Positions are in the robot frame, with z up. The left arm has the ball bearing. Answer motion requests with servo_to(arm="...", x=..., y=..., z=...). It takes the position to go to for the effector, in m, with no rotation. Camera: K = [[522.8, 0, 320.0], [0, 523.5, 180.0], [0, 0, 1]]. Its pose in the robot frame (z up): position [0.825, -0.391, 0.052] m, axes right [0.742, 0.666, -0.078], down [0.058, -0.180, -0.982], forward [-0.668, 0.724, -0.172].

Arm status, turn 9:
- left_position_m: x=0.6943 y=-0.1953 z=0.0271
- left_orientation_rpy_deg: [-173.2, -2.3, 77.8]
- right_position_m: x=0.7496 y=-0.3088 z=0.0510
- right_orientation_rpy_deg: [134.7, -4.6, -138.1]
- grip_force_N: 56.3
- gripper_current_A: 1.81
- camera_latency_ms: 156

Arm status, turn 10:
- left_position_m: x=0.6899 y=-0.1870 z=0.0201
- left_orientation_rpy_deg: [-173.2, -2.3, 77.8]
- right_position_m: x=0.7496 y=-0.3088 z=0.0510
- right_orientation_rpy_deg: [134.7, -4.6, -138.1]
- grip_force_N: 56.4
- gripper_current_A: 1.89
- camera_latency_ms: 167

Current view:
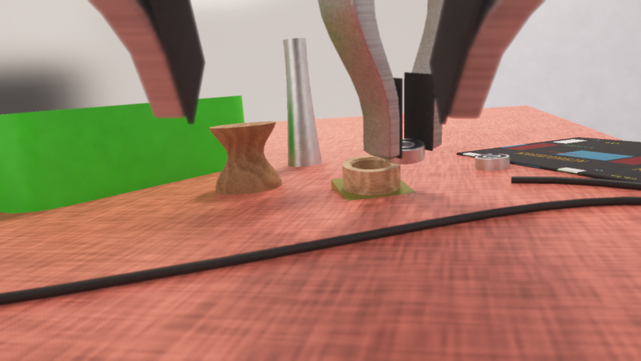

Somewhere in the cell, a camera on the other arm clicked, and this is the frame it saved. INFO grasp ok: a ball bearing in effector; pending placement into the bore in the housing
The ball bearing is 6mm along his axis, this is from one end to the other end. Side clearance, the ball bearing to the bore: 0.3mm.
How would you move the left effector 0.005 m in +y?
servo_to(arm="left", x=0.6899, y=-0.1820, z=0.0201)
